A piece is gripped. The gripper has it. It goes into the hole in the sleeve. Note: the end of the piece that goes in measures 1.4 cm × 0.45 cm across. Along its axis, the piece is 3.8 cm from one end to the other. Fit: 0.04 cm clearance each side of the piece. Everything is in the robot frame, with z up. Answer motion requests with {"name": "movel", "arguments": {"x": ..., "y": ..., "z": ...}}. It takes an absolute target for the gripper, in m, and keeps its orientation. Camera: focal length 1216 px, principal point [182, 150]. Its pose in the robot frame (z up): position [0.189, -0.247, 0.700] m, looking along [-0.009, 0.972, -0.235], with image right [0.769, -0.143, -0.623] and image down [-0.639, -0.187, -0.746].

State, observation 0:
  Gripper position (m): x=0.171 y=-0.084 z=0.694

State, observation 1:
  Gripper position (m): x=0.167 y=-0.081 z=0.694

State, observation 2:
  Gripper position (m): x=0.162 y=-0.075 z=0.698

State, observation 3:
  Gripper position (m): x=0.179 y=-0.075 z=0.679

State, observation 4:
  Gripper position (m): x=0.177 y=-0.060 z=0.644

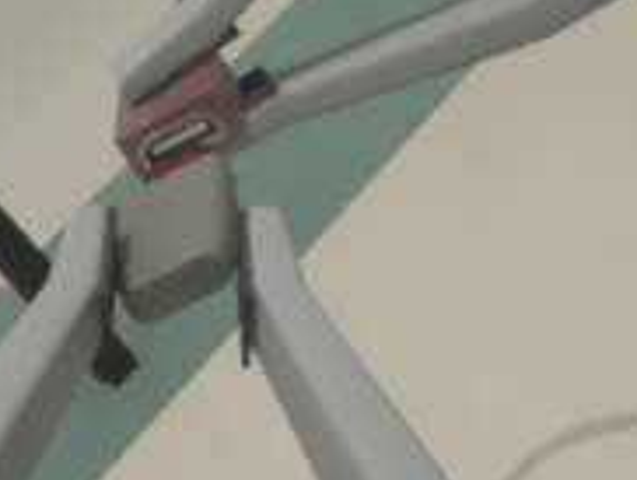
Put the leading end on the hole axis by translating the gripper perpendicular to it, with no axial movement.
{"name": "movel", "arguments": {"x": 0.177, "y": -0.060, "z": 0.644}}
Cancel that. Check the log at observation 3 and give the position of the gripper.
x=0.179 y=-0.075 z=0.679
